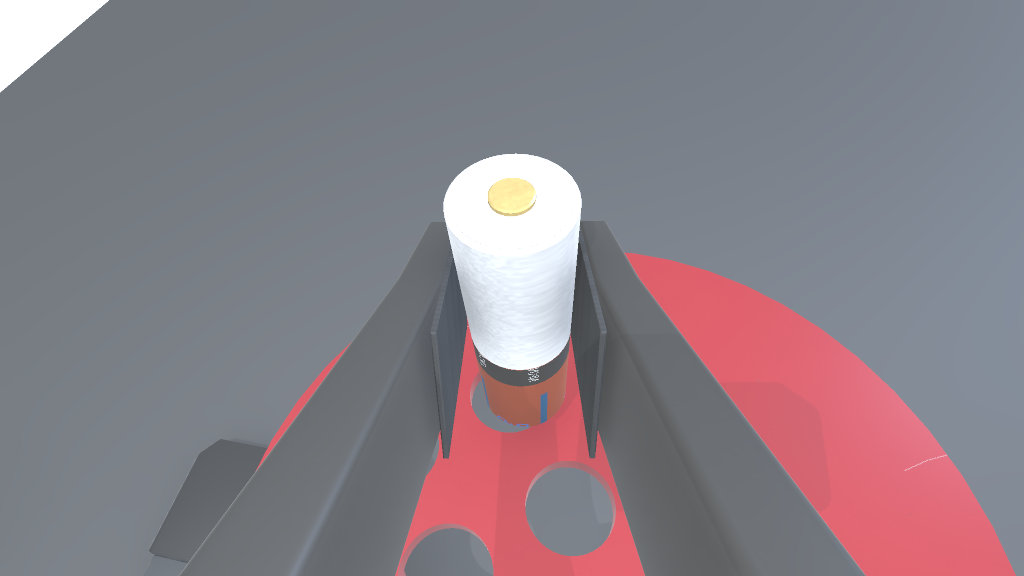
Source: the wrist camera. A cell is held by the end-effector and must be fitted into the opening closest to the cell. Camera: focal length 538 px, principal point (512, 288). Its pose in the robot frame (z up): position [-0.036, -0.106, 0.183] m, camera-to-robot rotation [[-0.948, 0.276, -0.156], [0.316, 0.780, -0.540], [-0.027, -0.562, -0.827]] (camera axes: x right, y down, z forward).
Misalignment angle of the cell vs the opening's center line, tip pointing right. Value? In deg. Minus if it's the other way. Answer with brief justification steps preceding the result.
Tip at (524, 388)
50 mm back along its center line: (517, 276)
If it were straight, that would be at (522, 275)
The difference has a component of 5.5 px left
At about 5.5 px/mm, that's 5.5 / 5.5 = 1.0 mm
Its top leans asin(1.0 / 50) = 1° that way, so its tip points right
So: 1
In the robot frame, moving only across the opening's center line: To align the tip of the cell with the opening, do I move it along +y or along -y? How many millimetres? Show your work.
Move right ≈ -4.0 mm, along [-0.96, 0.28, 0.00]
Move to the far side ≈ 2.2 mm, along [-0.28, -0.96, 0.00]
y: -4.0 × 0.28 + 2.2 × -0.96 = -3.2 mm
So: -y, 3.2 mm
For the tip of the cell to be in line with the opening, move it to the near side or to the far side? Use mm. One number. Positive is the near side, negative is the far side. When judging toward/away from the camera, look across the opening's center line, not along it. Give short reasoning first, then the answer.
Tip at (524, 388), opening at (510, 393)
Gap along the axis ≈ 8.3 mm
Pushed straight in, it lands at (525, 400)
Its miss has a component of 7.7 px to the near side
Scale that way ≈ 3.45 px/mm
Offset = 7.7 / 3.45 = 2.2 mm
So: -2.2
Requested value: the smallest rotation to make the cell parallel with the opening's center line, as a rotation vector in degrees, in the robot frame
[0, -1, 0]
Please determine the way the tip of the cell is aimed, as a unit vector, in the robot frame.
[-0.02, 0.01, -1.00]
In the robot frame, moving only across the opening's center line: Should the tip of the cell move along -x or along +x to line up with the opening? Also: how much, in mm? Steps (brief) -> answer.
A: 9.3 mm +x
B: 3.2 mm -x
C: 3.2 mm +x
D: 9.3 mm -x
Move right ≈ -4.0 mm, along [-0.96, 0.28, 0.00]
Move to the far side ≈ 2.2 mm, along [-0.28, -0.96, 0.00]
x: -4.0 × -0.96 + 2.2 × -0.28 = 3.2 mm
So: C
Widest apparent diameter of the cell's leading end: 81 px
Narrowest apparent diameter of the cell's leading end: 75 px
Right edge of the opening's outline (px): (549, 391)
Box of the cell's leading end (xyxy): [484, 352, 565, 427]
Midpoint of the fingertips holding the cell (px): (517, 275)
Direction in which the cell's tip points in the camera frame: [0.05, 0.56, 0.83]
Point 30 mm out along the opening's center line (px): (506, 340)
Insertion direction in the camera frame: [0.03, 0.56, 0.83]
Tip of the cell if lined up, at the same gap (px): (509, 380)
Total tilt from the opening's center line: 1 degree
